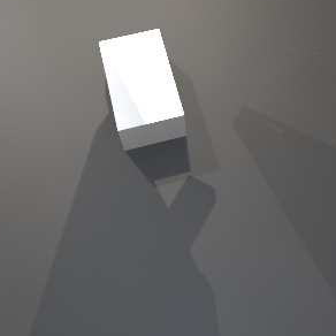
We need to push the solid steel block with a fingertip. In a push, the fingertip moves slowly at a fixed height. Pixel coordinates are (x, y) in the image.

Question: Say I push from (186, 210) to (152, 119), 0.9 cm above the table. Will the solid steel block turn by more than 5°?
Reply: No.
